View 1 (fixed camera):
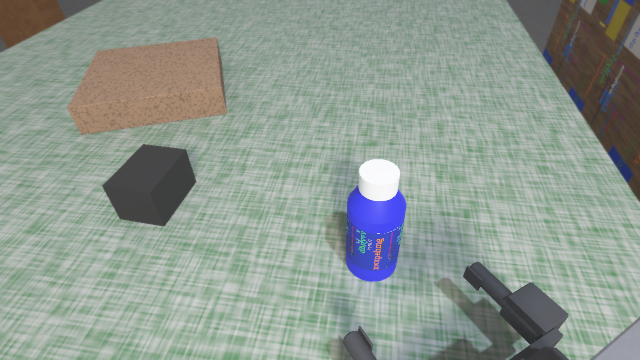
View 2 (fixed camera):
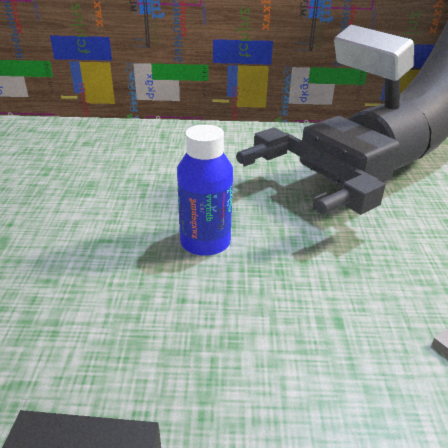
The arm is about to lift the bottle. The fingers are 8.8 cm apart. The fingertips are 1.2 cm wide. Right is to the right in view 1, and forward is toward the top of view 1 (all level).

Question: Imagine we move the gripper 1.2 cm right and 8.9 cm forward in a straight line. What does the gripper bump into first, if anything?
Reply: The bottle
